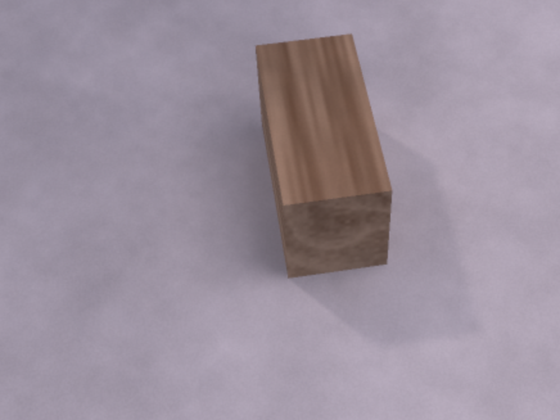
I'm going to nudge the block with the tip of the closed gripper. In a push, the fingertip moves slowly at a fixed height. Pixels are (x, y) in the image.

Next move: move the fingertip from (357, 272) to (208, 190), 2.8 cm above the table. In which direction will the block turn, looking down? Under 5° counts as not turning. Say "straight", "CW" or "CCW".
CW
